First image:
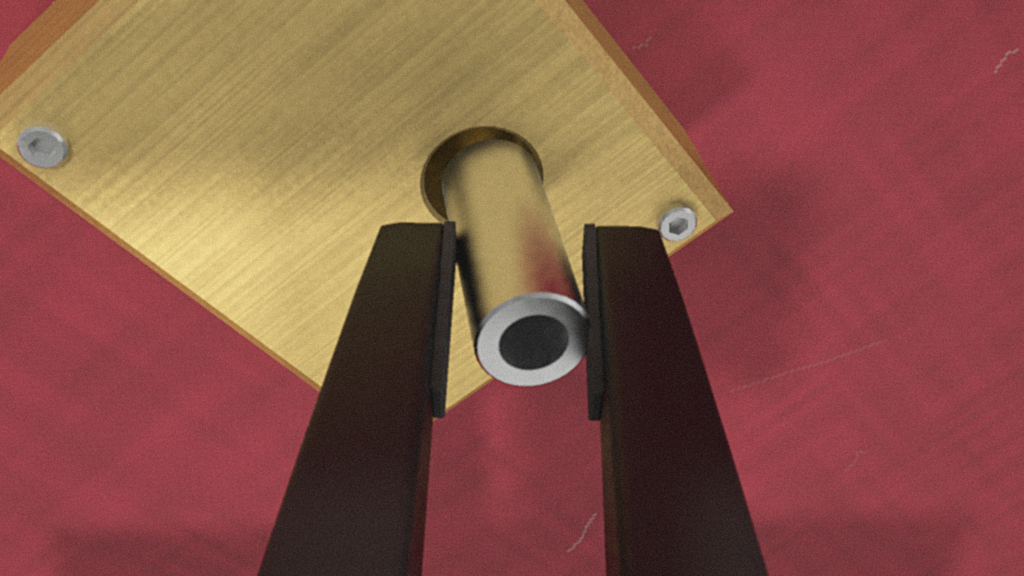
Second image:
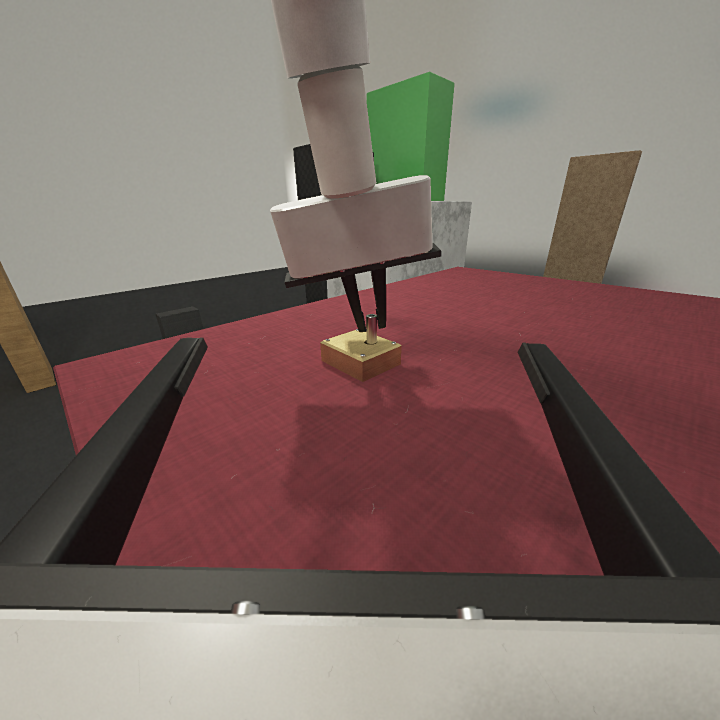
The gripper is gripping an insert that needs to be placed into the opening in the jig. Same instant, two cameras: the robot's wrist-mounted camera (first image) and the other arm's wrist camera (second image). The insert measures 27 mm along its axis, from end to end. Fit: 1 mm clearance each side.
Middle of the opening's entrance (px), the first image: (482, 181)
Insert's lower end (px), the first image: (490, 182)
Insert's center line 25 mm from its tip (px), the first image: (529, 326)
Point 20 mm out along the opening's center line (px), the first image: (510, 292)
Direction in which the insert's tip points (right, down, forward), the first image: [-0.15, -0.59, 0.79]
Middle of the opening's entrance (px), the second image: (370, 342)
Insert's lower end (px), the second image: (371, 341)
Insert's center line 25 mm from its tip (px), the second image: (371, 317)
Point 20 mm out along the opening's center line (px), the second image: (370, 322)
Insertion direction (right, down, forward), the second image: [0.01, 0.90, 0.43]
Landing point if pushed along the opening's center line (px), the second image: (371, 342)
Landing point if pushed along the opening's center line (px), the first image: (490, 181)
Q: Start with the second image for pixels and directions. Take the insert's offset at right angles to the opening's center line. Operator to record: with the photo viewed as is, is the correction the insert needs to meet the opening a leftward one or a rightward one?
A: Leftward
